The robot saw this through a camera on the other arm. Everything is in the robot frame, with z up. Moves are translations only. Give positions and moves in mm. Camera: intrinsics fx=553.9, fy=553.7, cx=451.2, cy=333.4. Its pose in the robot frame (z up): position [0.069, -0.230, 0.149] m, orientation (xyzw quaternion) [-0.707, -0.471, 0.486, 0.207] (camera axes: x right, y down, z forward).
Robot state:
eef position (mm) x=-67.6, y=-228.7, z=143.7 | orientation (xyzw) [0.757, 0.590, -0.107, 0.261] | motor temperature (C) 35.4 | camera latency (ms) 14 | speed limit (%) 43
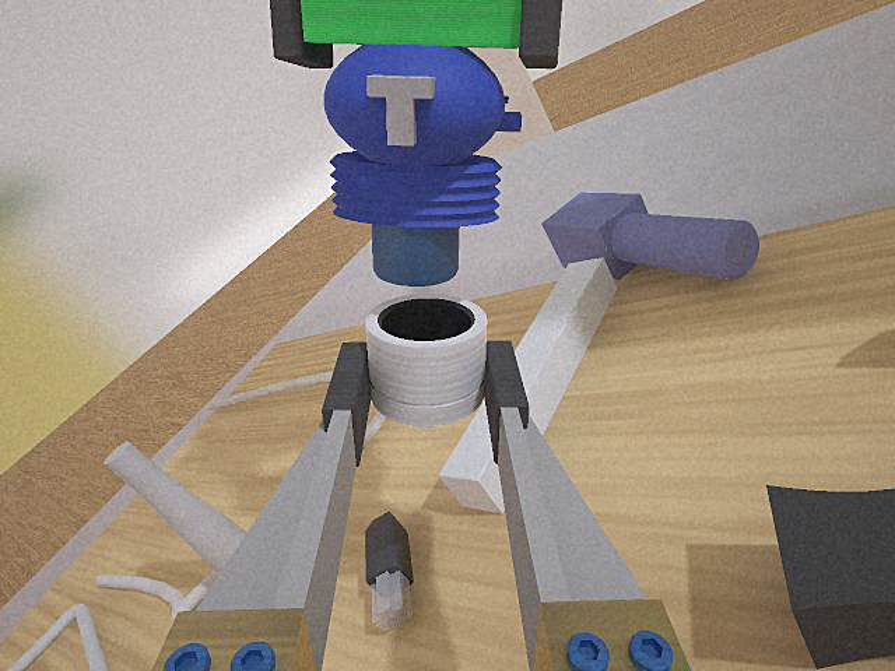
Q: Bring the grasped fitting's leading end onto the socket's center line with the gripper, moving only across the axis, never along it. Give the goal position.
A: x=-61.6, y=-226.7, z=142.6

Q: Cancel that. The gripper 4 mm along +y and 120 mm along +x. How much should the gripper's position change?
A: x=120.0, y=4.0, z=0.0
